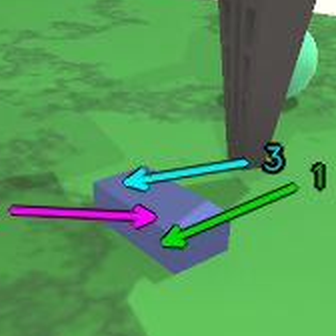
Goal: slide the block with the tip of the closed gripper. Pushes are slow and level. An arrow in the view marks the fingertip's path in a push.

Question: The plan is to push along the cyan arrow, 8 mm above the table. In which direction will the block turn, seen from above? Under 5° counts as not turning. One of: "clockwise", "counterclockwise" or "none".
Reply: counterclockwise
